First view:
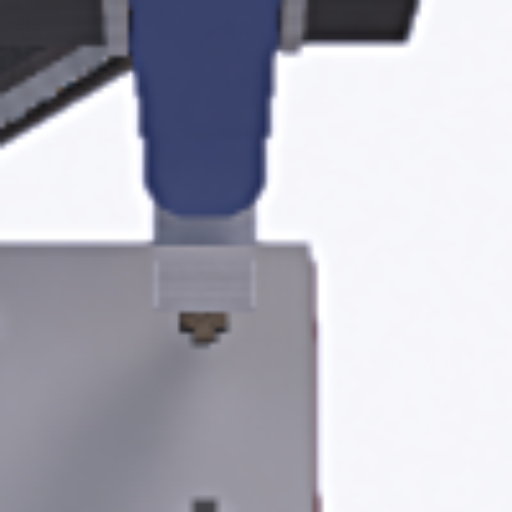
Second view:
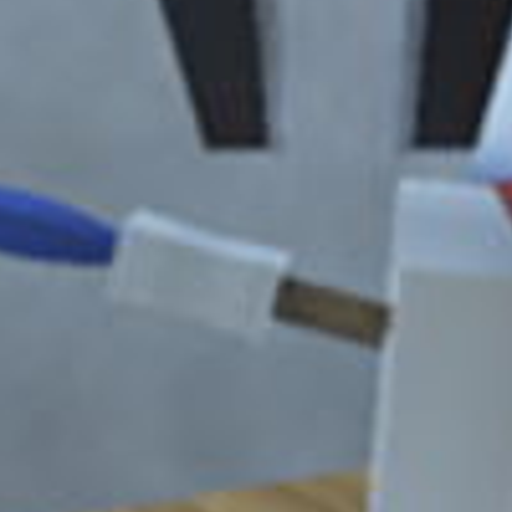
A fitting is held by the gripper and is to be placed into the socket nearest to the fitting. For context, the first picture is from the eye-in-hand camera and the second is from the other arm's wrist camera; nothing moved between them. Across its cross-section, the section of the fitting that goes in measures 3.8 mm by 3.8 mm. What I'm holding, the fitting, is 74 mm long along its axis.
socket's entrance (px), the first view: (204, 320)
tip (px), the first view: (204, 319)
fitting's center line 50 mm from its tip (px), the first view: (204, 51)
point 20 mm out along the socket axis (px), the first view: (203, 274)
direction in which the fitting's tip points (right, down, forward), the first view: [0.00, 0.43, 0.90]
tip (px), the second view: (387, 328)
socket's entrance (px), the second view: (392, 328)
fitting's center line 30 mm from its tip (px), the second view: (61, 235)
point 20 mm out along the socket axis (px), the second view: (168, 307)
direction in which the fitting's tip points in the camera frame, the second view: [0.96, 0.27, 0.00]
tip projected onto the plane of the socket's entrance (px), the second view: (392, 328)
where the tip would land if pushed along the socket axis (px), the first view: (204, 320)
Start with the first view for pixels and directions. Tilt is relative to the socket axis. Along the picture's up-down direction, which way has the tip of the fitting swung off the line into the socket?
Downward
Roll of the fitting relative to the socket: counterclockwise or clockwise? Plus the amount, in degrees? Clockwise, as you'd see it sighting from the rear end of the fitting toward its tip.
Can't tell exactly from this view: somewhere between 16.0° clockwise and 13.0° counterclockwise. I'd look again from closer, or from another side.
